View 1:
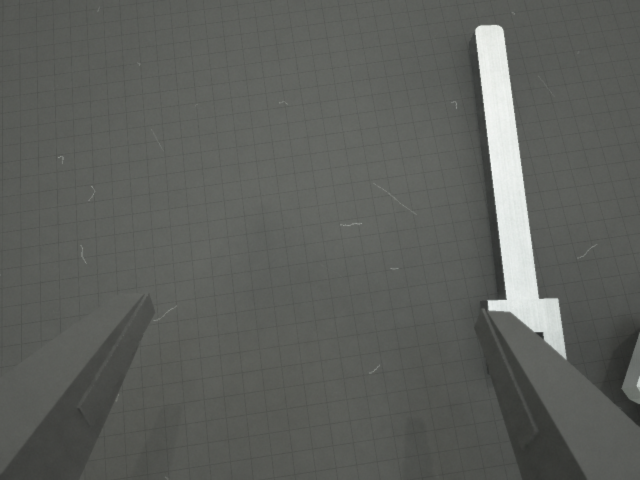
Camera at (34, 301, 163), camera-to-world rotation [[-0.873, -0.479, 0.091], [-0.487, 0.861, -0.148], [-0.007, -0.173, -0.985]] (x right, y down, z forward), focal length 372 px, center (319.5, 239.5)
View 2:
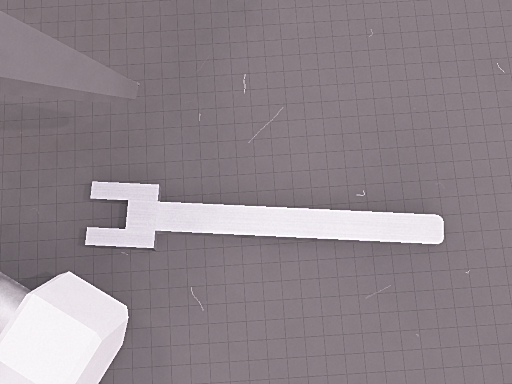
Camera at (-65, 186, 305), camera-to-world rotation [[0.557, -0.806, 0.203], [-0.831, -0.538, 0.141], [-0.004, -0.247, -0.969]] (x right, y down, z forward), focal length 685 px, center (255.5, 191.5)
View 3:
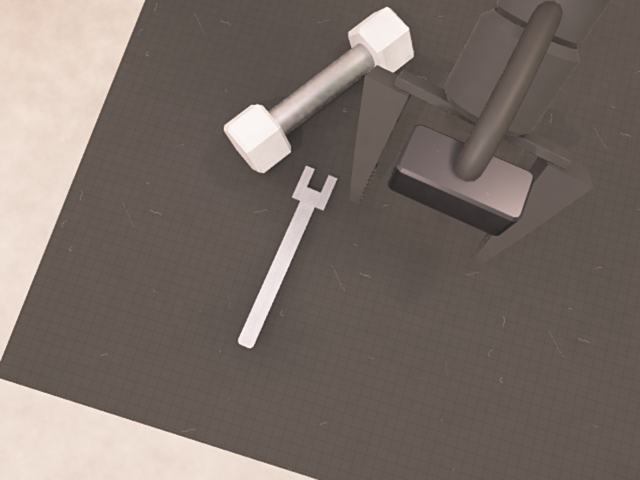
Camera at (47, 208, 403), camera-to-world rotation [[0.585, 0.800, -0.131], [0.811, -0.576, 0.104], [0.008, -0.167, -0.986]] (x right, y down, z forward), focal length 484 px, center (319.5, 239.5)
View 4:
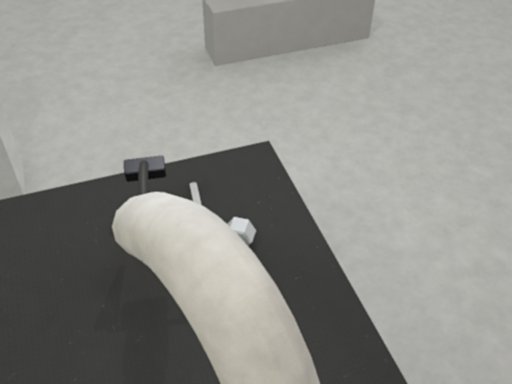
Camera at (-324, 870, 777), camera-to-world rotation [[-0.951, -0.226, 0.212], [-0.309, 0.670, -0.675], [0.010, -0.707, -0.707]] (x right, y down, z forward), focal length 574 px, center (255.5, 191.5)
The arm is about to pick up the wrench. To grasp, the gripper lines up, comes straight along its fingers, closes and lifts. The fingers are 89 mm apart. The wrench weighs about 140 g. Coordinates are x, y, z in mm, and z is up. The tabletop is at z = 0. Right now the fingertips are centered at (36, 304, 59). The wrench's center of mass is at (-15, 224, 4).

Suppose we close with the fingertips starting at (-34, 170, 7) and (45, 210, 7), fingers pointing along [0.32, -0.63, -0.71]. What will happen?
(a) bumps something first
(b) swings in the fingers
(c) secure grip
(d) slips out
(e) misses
c
